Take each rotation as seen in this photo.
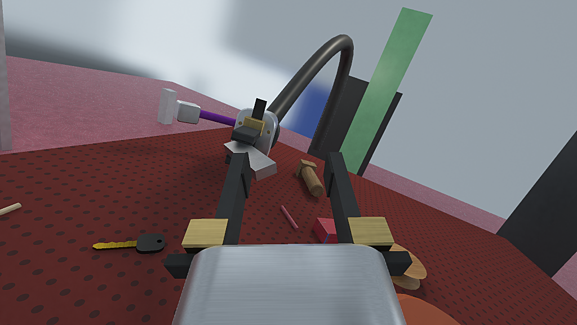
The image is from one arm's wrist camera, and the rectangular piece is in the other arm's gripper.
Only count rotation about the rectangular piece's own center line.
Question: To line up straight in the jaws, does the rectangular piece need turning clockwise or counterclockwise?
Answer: Clockwise
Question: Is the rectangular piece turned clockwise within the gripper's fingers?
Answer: No
